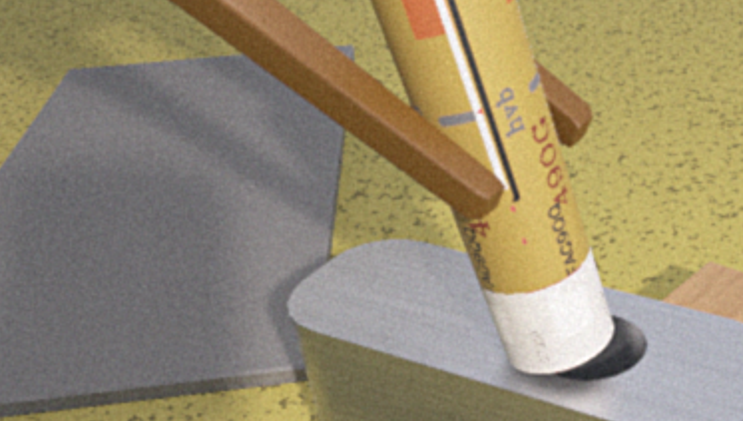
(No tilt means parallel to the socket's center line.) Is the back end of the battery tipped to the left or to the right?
left

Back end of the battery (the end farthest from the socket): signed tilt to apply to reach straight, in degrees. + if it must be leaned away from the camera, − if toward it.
-2.6°

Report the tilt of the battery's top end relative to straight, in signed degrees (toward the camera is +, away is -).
-2.6°

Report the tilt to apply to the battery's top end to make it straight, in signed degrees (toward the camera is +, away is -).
+2.6°

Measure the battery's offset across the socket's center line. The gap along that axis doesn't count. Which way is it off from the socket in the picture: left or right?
Left
